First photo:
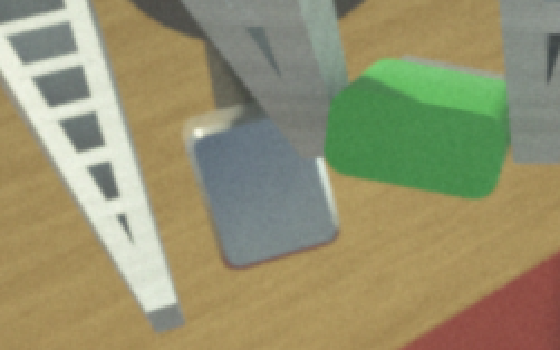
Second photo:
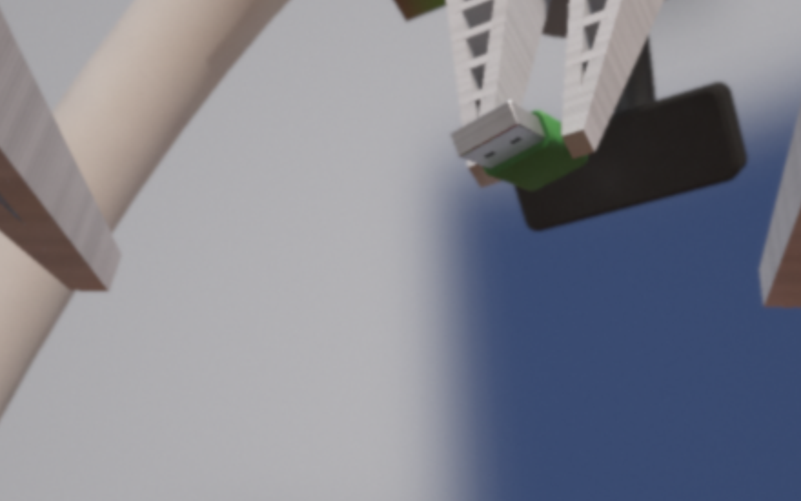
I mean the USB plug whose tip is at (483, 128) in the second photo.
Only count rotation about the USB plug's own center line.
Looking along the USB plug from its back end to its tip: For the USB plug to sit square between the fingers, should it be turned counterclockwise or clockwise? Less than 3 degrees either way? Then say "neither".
counterclockwise
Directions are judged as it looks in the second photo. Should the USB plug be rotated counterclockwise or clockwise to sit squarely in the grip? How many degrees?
clockwise, 10 degrees
